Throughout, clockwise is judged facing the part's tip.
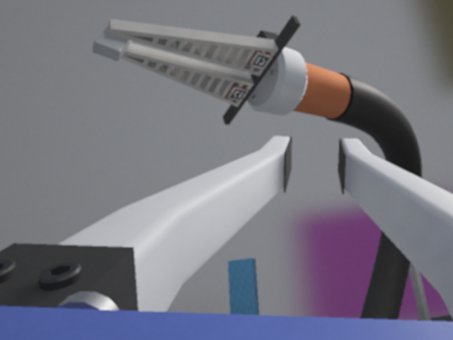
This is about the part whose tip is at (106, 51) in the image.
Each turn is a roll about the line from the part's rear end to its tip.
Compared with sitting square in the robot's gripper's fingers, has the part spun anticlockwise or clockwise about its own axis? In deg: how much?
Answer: 8° anticlockwise
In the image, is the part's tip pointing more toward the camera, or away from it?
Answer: toward
